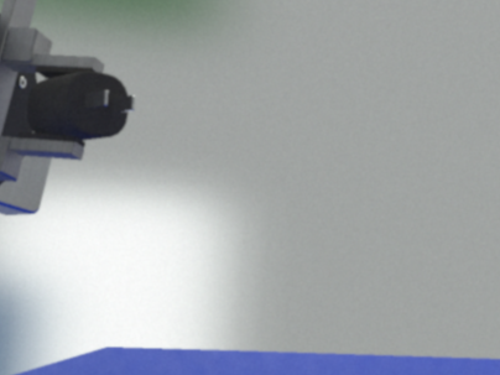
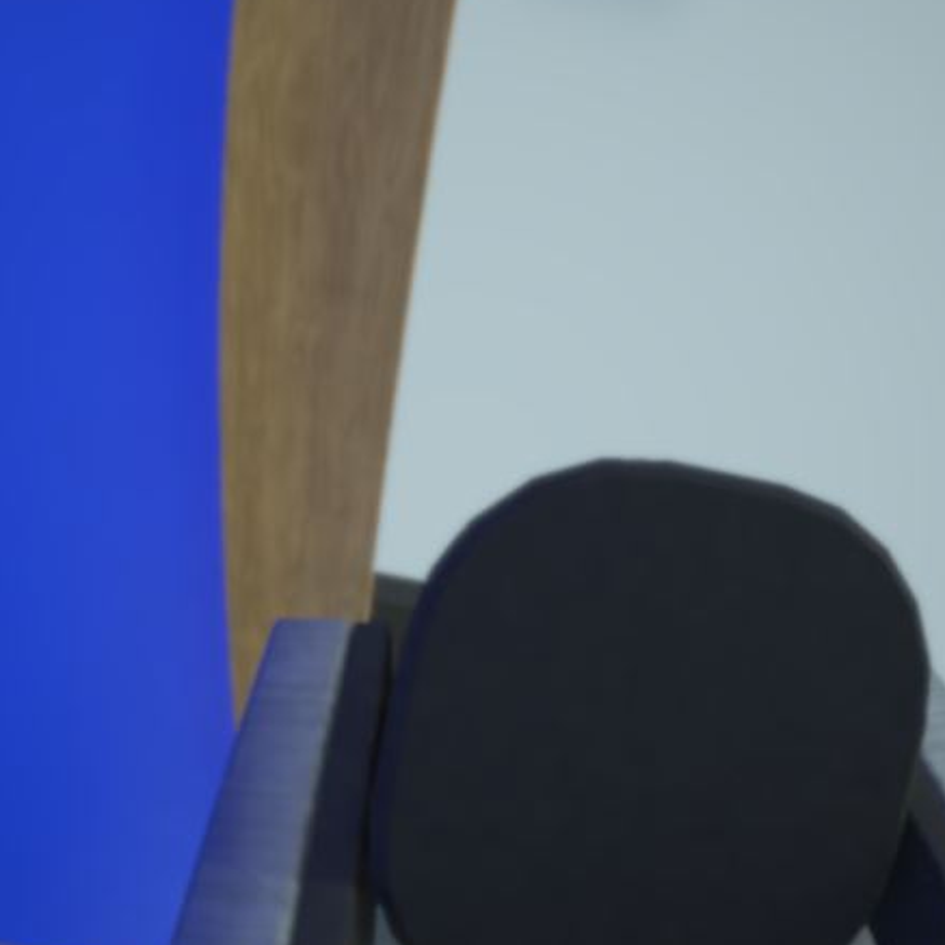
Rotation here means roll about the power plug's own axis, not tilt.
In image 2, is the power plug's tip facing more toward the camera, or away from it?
Away

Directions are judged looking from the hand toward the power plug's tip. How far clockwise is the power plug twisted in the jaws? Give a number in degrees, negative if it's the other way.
11
